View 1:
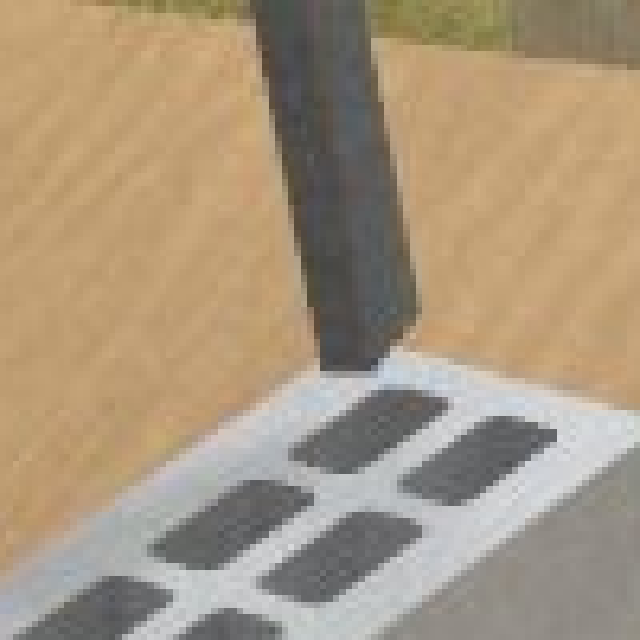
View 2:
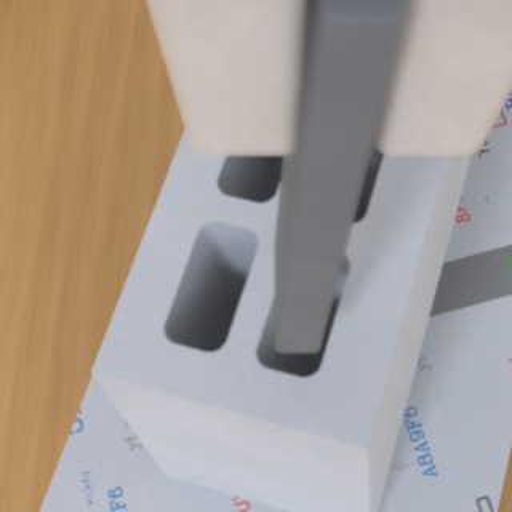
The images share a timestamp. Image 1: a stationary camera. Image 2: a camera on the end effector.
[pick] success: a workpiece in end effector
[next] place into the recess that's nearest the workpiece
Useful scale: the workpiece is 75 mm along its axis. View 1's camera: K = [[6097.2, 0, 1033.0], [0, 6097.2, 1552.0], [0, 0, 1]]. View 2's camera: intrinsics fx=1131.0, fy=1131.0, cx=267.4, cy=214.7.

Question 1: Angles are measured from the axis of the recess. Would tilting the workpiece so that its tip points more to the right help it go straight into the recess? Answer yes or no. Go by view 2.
yes
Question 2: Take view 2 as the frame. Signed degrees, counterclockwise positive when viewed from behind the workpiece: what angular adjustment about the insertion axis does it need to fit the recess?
-17
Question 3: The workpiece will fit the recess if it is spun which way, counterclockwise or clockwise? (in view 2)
clockwise
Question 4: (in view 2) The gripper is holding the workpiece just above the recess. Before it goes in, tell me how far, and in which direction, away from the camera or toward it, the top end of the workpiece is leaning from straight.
4 degrees, toward the camera
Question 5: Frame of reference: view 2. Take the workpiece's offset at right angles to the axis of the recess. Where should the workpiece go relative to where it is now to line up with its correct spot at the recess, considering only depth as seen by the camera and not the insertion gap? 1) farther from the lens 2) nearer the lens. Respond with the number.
1
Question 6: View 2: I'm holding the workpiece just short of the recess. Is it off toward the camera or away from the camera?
It's off toward the camera.
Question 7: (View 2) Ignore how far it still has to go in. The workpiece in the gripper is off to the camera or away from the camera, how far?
To the camera, 1.4 mm.
